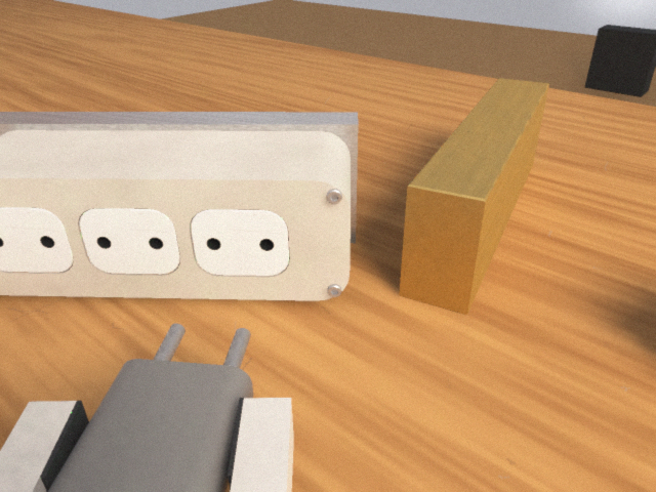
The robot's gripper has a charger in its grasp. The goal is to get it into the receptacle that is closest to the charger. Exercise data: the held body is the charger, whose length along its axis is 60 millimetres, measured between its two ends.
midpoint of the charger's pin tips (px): (210, 330)
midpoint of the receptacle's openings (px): (240, 244)
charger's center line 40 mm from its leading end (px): (158, 449)
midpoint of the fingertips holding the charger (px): (165, 419)
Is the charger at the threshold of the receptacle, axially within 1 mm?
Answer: no
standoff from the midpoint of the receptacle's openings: 46.1 mm
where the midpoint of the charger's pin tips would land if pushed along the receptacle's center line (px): (239, 244)
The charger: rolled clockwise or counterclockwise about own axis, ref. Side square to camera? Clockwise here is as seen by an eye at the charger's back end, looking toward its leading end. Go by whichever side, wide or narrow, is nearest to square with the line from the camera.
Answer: counterclockwise
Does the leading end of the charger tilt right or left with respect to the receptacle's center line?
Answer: right
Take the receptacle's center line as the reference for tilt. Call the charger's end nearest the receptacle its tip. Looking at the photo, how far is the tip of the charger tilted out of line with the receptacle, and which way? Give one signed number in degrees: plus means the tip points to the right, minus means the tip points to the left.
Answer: 4°
